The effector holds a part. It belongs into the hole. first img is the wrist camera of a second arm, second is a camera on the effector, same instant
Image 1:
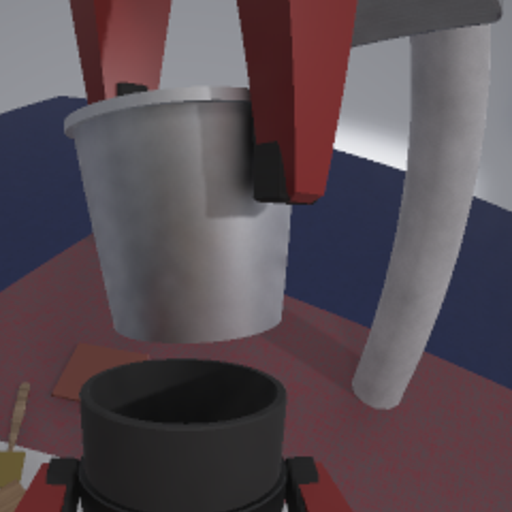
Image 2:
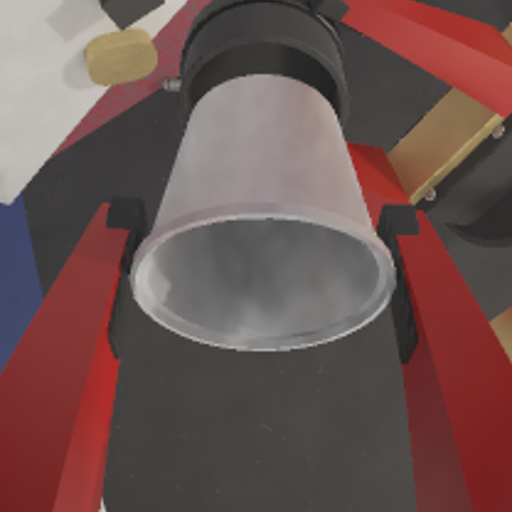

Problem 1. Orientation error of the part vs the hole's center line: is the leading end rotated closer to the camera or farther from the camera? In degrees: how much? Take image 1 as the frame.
Farther, 3°
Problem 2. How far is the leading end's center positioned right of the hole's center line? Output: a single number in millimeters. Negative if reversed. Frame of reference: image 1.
3
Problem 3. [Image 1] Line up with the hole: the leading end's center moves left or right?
Left
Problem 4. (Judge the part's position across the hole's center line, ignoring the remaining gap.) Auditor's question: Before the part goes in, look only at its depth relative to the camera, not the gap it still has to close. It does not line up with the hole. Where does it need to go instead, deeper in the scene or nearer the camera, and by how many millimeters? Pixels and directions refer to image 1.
Nearer the camera, 2 mm
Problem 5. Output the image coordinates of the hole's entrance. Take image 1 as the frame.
(183, 386)
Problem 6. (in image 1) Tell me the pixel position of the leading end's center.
(197, 319)
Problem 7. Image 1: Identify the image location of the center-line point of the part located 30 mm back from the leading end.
(187, 161)
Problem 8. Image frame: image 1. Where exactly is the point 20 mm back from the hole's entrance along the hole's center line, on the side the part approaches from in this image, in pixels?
(184, 284)
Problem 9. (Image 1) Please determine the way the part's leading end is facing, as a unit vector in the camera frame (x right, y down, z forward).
[0.07, 0.96, 0.28]
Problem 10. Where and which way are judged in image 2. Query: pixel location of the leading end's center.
(263, 135)
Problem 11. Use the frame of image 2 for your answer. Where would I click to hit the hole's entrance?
(263, 111)
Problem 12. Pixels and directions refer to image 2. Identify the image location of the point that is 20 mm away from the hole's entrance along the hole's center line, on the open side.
(263, 168)
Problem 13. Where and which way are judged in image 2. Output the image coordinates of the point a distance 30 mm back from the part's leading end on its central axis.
(262, 252)
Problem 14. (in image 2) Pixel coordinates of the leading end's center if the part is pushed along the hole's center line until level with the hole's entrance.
(263, 100)
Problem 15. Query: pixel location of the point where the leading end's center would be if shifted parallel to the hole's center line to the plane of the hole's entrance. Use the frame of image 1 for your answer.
(196, 383)
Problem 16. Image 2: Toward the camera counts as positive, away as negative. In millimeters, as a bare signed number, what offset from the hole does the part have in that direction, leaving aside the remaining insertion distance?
3
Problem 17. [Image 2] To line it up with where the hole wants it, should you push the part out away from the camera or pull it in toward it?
Push out
